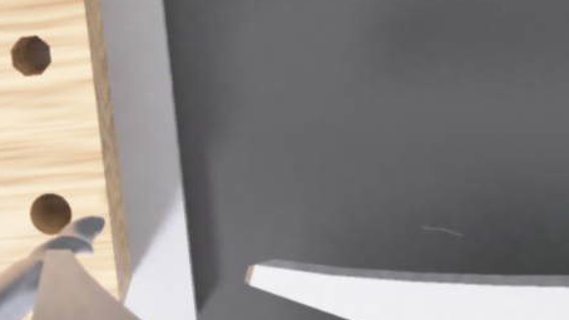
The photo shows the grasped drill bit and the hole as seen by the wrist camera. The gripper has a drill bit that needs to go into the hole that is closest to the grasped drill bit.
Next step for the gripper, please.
Swing the drill bit's tail end 7 deg right, pivoting on its leading end. Move the drill bit 8.0 mm left and 1.3 mm up in the image. Then guide it straight in.
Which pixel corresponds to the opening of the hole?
(50, 214)
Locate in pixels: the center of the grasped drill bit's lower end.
(91, 231)
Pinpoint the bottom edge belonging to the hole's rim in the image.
(50, 235)
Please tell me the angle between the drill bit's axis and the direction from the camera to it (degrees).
18
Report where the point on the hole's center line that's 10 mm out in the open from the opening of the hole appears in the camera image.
(41, 226)
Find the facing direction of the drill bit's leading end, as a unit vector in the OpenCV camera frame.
[0.24, -0.10, 0.96]
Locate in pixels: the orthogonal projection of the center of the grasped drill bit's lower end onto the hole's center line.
(44, 222)
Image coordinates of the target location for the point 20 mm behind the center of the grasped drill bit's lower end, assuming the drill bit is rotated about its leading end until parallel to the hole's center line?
(75, 261)
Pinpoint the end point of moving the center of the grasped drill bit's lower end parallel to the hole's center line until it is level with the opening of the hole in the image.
(95, 222)
